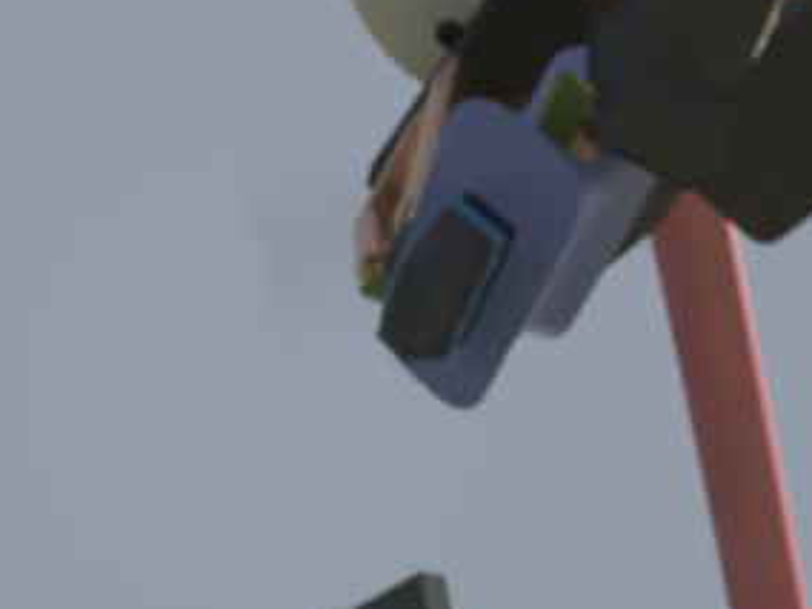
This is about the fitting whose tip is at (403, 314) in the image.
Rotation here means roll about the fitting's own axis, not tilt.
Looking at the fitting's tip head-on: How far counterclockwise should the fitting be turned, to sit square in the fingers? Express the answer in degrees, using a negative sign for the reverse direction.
-14
